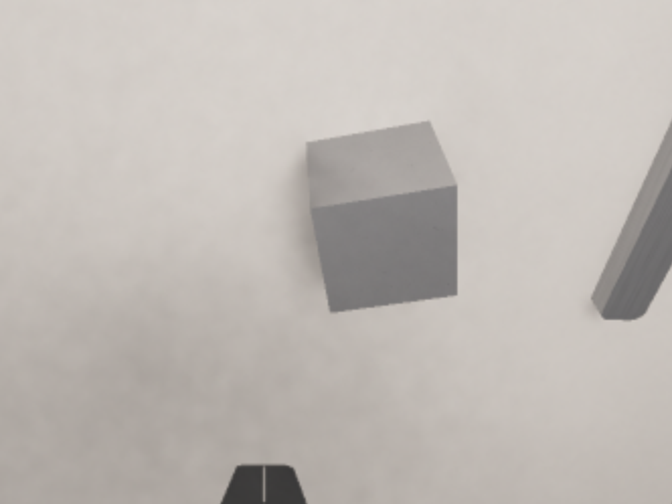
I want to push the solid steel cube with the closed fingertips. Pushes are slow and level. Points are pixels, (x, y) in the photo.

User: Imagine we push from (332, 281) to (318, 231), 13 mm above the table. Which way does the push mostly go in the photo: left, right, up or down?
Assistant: up

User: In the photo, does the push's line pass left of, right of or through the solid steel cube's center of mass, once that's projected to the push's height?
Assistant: Left of it

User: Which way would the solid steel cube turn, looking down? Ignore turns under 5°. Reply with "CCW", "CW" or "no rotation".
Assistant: CW
